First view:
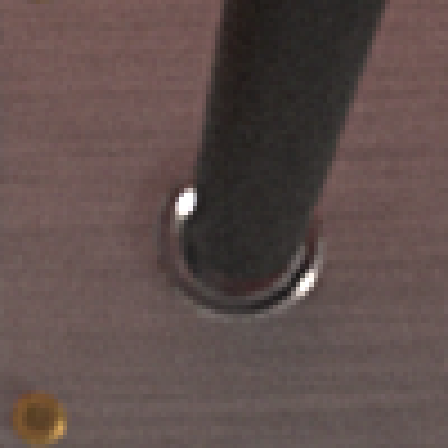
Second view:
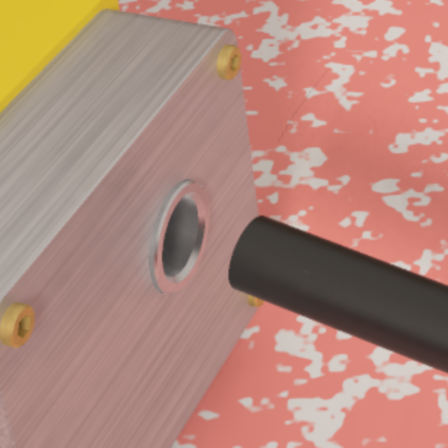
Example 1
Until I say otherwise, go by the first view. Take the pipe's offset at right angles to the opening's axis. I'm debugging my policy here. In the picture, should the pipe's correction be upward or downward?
Upward

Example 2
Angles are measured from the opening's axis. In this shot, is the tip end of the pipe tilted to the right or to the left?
It's tilted to the left.

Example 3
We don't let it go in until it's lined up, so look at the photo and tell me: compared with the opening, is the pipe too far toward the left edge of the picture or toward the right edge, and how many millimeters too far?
Toward the right edge, 2 mm

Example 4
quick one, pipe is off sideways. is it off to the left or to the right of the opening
to the right

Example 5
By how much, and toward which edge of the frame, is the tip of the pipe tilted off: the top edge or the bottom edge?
6° toward the bottom edge
